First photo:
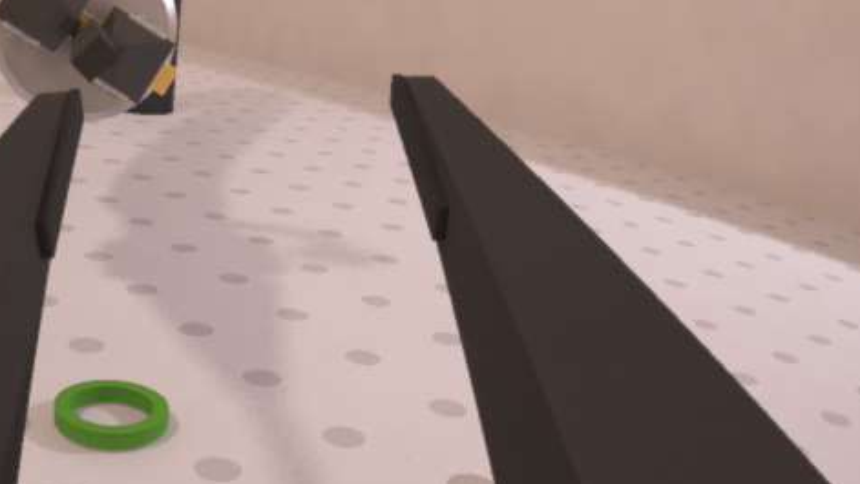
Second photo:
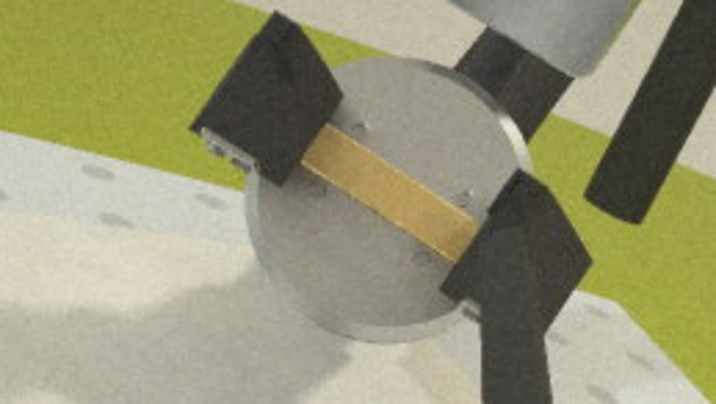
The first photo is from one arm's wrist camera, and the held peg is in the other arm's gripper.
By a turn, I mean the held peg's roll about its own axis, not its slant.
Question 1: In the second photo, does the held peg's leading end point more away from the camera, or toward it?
away
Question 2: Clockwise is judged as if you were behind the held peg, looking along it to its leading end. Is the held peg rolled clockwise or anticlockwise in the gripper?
anticlockwise
